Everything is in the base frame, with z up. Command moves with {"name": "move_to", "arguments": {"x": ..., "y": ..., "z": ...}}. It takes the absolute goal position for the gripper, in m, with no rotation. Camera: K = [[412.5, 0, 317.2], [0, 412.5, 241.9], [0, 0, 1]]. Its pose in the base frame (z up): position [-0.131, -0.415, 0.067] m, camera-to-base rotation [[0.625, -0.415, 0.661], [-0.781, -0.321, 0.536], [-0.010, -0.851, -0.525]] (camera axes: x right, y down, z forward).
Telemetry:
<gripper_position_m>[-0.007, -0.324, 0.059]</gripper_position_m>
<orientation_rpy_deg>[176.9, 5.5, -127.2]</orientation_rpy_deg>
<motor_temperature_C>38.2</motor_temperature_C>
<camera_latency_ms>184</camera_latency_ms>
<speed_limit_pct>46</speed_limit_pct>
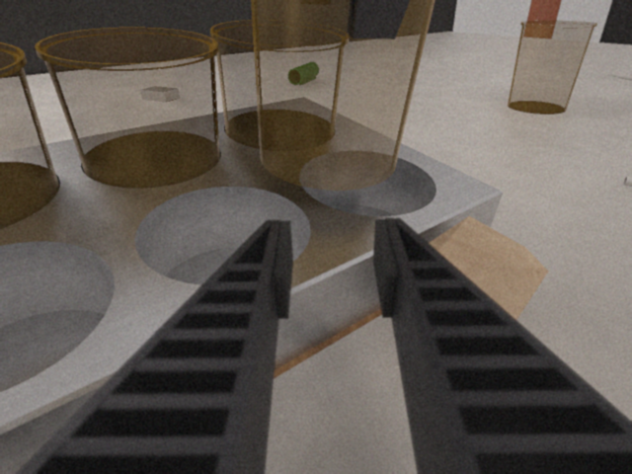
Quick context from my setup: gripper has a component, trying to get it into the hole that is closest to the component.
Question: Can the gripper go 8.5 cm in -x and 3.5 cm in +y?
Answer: {"name": "move_to", "arguments": {"x": -0.092, "y": -0.289, "z": 0.059}}
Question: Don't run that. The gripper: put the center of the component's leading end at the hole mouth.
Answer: {"name": "move_to", "arguments": {"x": 0.006, "y": -0.335, "z": 0.048}}
